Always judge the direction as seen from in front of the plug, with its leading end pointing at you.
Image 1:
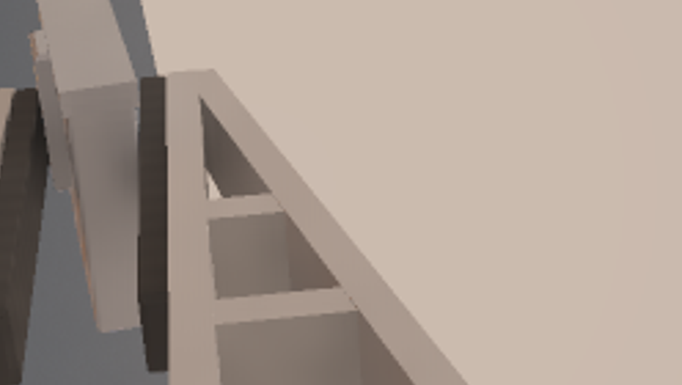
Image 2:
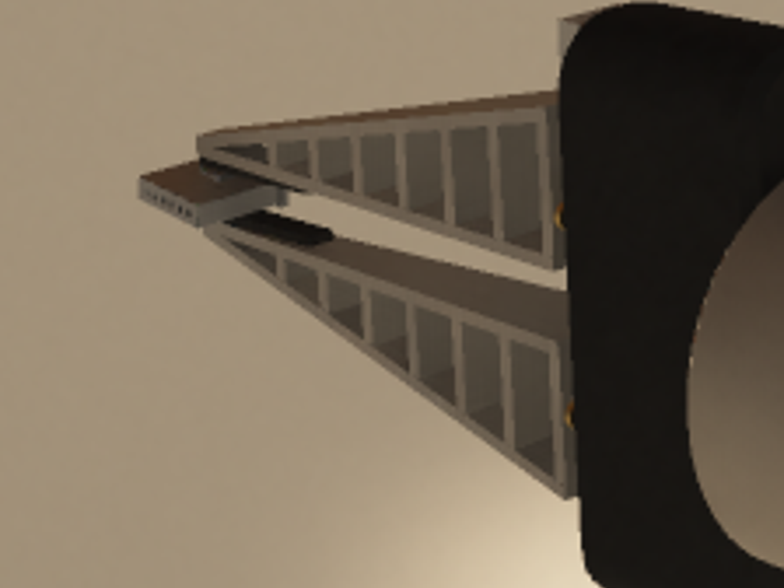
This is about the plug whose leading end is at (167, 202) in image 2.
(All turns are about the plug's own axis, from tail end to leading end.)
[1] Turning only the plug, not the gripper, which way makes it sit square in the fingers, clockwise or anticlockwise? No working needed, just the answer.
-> Anticlockwise
